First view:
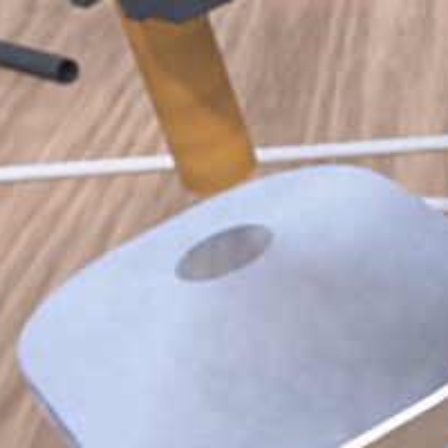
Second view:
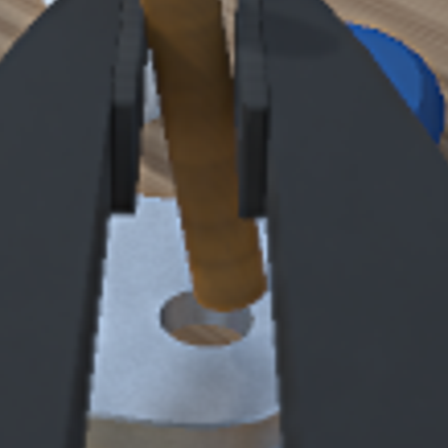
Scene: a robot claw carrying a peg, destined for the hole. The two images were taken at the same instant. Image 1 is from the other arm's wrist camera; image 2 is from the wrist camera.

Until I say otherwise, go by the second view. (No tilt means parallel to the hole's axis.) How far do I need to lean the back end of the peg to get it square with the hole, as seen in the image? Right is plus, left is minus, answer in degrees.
10°

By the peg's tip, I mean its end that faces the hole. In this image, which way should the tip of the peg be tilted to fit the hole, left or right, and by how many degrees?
Left, 10 degrees

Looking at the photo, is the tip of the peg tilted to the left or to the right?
To the right.

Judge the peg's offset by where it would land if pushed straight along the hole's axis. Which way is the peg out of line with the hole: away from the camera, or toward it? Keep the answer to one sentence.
It is out of line toward the camera.

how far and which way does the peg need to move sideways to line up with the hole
2.7 mm left

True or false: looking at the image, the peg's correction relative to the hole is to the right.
False
